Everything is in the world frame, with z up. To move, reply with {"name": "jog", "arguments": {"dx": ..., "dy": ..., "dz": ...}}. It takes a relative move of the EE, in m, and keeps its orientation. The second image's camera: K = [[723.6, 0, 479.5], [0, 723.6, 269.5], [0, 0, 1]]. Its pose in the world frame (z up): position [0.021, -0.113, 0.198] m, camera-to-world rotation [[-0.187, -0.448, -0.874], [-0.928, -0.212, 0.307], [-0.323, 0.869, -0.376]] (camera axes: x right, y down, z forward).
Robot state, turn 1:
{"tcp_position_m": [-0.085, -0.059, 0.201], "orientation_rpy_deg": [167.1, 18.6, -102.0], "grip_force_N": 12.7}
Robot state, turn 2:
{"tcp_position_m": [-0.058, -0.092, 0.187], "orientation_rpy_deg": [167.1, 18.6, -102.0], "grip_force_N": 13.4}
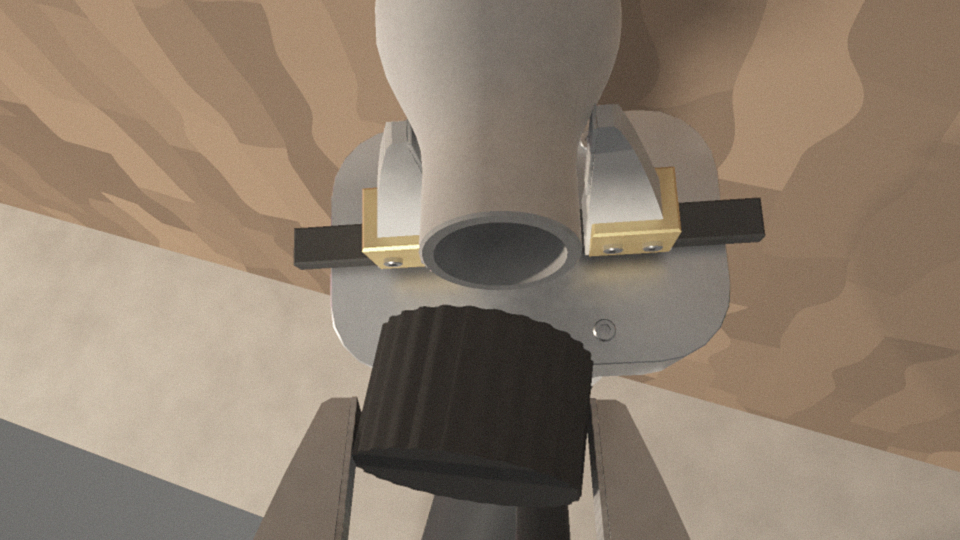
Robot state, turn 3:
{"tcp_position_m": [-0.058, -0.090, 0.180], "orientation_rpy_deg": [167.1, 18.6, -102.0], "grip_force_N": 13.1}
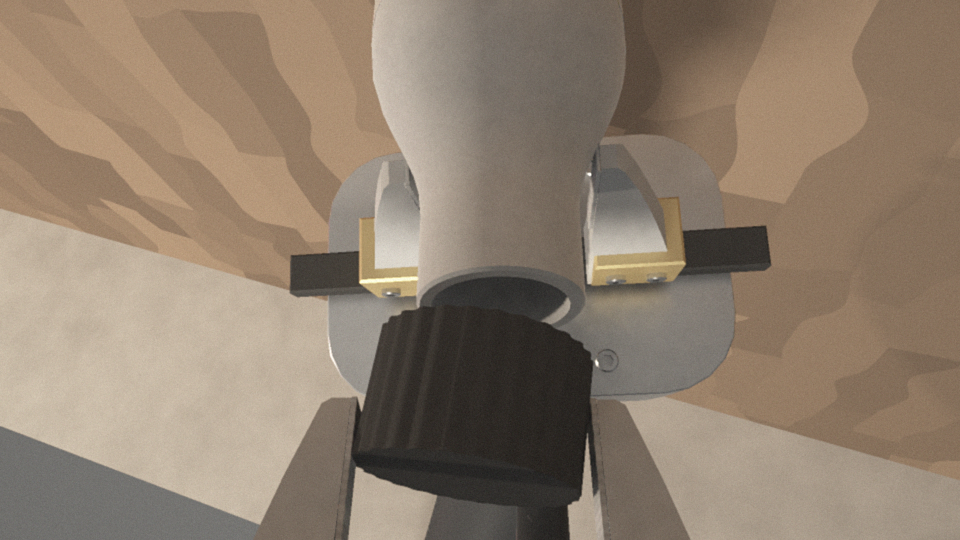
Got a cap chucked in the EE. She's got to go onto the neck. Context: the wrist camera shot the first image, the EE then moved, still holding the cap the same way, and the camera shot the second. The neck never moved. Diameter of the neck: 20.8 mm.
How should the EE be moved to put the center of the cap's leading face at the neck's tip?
{"name": "jog", "arguments": {"dx": 0.000, "dy": 0.000, "dz": -0.006}}
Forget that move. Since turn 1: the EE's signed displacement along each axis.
[0.027, -0.031, -0.021]
